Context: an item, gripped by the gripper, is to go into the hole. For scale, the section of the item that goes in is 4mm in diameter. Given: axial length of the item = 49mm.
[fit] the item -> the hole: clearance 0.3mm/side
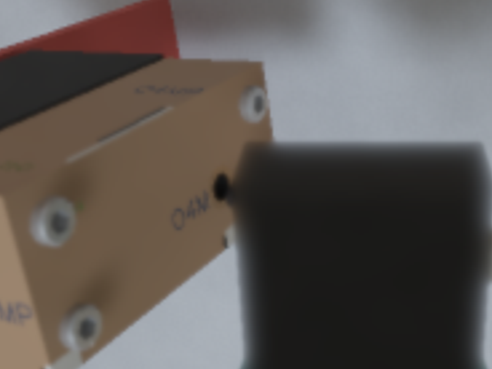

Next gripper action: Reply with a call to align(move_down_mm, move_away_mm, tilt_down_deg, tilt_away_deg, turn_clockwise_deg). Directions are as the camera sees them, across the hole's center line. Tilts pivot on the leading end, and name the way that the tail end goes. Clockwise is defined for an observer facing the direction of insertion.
align(-1.0, -1.0, -6, -2, 0)
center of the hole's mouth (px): [221, 187]
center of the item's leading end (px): [230, 194]
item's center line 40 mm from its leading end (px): [470, 250]
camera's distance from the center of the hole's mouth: 13.7 cm
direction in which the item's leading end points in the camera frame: [-0.90, -0.19, 0.40]
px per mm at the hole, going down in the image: 6.4
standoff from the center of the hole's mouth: 1 mm
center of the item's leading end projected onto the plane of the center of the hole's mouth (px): [224, 193]
